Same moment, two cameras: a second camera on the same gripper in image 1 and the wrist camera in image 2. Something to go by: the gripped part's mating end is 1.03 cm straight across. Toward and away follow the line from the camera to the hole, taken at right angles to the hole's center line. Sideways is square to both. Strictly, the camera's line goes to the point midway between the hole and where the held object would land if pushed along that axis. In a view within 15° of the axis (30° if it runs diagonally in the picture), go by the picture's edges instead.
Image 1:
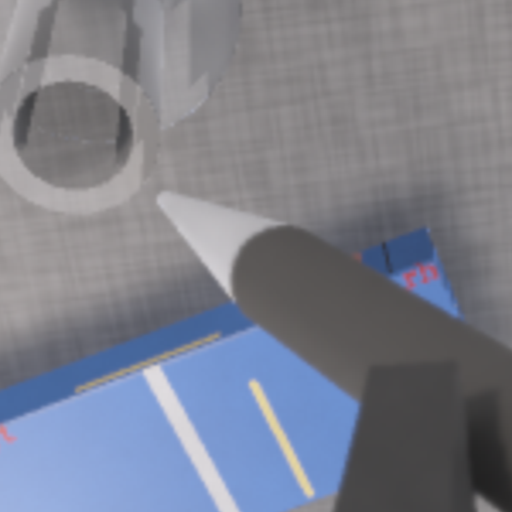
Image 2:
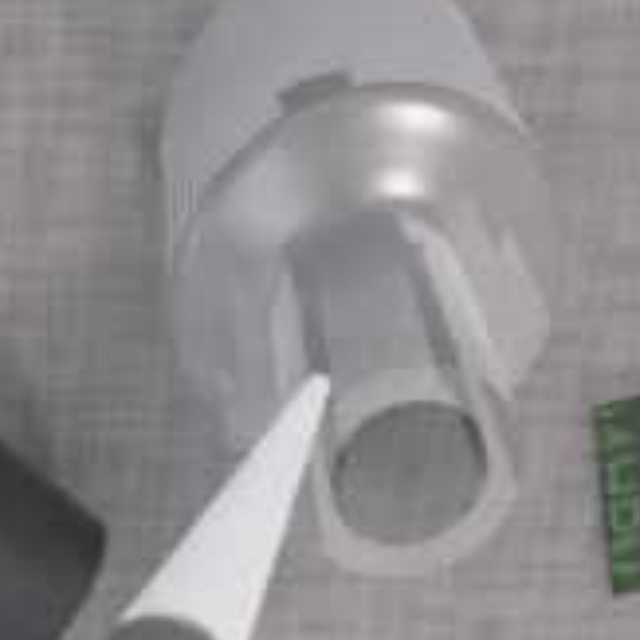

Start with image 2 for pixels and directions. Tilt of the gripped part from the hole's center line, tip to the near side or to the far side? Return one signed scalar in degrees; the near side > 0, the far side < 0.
+4

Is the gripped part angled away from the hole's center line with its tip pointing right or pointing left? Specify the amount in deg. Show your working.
Tip at [318, 384]
30 mm back along its center line: [212, 584]
If it were straight, that would be at [346, 533]
The difference has a component of 144.5 px left
At about 13.42 px/mm, that's 144.5 / 13.42 = 10.8 mm
Its rear end leans asin(10.8 / 30) = 21° that way, so its tip points right
So: right, 21°

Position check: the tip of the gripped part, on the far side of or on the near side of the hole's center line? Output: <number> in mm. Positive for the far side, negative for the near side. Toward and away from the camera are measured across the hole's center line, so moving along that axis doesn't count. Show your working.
Image 2: tip at [318, 384], hole at [408, 475]
Image 1: tip at [165, 199], hole at [73, 136]
Let g be the gap along the axis, d the offset away from image 2's camera, and s the offset to the right in image 2
s ≈ -5.7 mm
In image 2 it looks -10.0 mm out along the axis: 0.42 g + 0.91 d + 0.03 s = -10.0
In image 1 it looks 5.5 mm out along the axis: 0.39 g - 0.72 d + 0.58 s = 5.5
Solving: g = 1.4 mm, d = -11.5 mm
So: -11.5
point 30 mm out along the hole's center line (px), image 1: [55, 248]
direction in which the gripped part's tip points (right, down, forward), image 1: [-0.46, -0.27, 0.84]
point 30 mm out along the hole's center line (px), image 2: [448, 631]
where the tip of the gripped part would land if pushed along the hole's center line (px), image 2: [317, 378]
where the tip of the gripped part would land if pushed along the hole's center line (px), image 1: [165, 194]

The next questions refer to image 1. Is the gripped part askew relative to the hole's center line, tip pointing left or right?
left
